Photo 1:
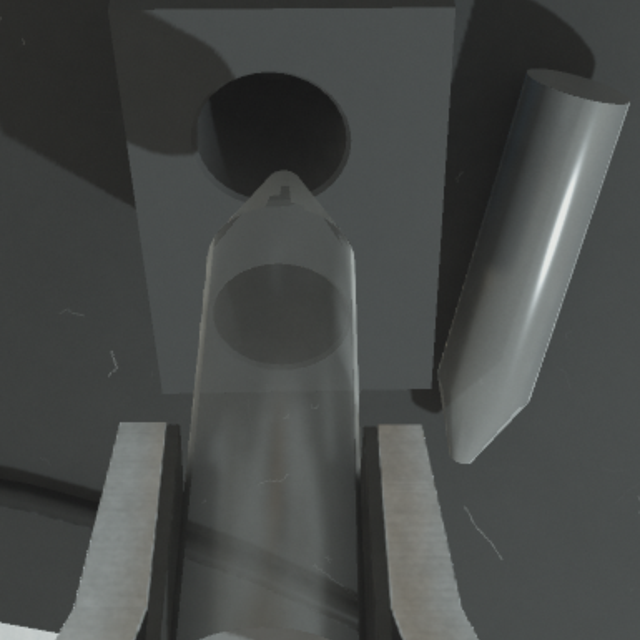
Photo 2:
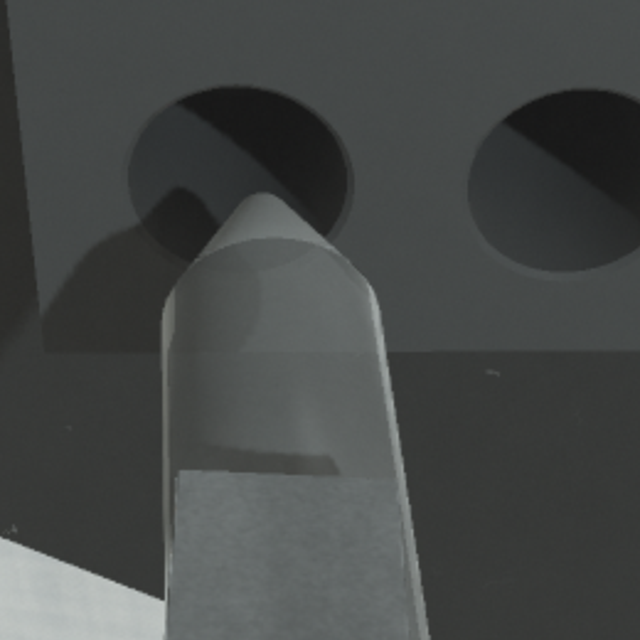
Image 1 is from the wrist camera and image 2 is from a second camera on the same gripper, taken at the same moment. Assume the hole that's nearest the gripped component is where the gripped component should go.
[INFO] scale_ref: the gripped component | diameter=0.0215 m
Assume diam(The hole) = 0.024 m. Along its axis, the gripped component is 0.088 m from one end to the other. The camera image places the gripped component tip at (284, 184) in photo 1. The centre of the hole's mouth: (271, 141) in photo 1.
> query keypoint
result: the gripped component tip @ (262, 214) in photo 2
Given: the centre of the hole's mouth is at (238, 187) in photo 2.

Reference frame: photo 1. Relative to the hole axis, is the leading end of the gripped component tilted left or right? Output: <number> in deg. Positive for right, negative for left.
1
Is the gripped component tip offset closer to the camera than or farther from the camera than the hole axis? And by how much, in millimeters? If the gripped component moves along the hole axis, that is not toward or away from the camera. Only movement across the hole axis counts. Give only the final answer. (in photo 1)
2 mm farther
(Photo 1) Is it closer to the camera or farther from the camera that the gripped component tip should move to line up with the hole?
Closer
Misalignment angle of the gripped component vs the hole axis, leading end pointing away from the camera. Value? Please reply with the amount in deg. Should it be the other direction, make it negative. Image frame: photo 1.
-2
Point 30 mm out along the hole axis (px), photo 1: (267, 258)
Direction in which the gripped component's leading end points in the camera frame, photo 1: [-0.03, -0.72, 0.70]
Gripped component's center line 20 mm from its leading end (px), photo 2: (272, 331)
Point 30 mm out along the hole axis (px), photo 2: (239, 357)
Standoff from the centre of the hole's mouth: 8 mm
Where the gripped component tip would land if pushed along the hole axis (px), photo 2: (261, 171)
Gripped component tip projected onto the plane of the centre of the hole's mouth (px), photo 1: (284, 154)
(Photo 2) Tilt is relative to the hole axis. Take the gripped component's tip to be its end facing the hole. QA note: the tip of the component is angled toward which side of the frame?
Left
